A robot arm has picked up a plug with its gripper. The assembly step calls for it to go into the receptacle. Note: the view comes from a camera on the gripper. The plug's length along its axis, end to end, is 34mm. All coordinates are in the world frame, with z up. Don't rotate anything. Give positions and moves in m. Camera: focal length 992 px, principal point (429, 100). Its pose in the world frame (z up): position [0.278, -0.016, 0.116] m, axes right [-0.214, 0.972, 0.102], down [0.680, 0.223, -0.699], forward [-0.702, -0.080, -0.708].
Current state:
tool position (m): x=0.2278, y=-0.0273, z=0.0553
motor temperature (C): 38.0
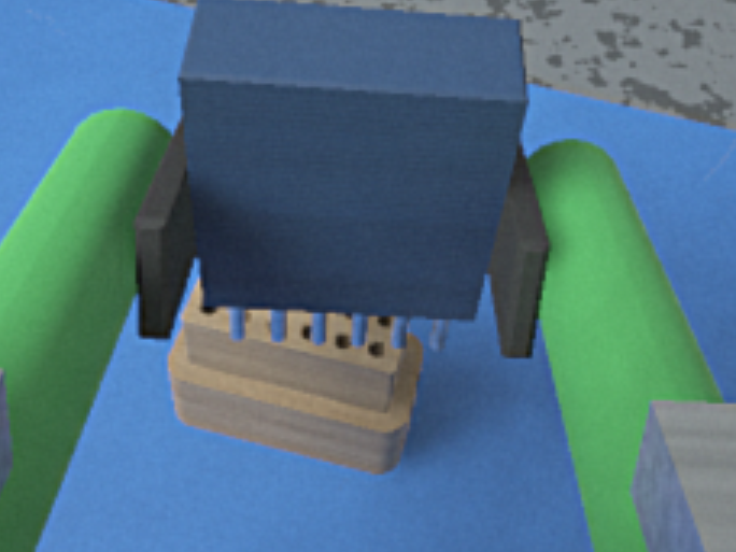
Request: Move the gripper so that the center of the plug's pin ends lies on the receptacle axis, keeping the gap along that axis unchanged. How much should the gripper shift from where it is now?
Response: x=-0.0060, y=-0.0056, z=0.0000
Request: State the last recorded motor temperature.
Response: 38.0 C
